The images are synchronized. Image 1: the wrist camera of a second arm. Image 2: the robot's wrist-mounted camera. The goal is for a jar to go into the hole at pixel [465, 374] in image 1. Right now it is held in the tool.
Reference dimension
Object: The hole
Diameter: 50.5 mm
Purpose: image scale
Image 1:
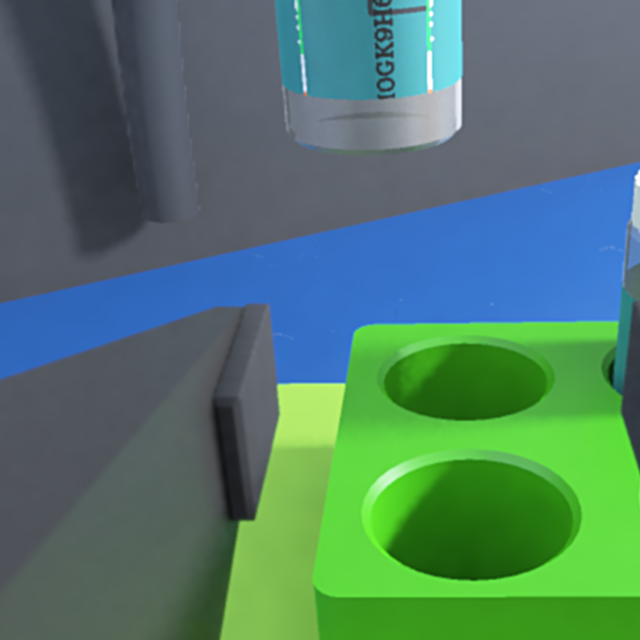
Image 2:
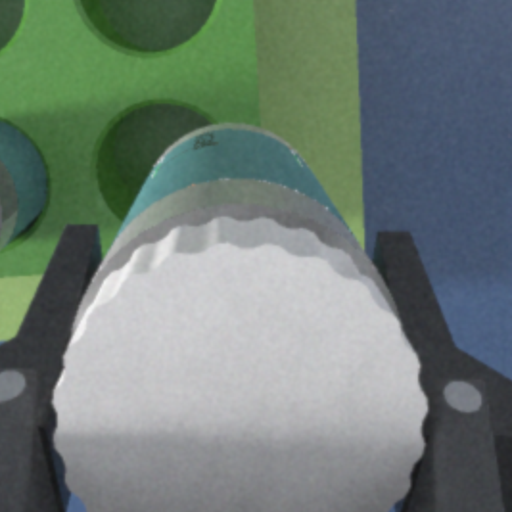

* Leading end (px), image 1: (374, 132)
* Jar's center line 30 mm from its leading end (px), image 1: (368, 12)
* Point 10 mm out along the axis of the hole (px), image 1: (465, 345)
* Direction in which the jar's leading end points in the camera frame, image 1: [0.03, 0.86, 0.52]
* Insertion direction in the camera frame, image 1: [0.03, 0.86, 0.52]
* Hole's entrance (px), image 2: (163, 172)
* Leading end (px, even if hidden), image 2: (231, 209)
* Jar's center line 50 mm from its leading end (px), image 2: (233, 270)
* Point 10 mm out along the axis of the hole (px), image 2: (161, 177)
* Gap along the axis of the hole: 75.7 mm
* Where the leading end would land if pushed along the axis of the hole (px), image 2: (229, 160)
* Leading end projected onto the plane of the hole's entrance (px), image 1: (386, 379)
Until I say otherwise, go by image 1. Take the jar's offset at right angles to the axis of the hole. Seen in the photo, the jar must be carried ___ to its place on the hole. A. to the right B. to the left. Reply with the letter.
A
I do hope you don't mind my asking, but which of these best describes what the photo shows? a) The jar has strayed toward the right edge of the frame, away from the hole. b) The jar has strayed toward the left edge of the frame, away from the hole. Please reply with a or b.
b
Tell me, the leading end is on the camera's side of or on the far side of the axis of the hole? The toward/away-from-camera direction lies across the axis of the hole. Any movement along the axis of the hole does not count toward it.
Camera's side
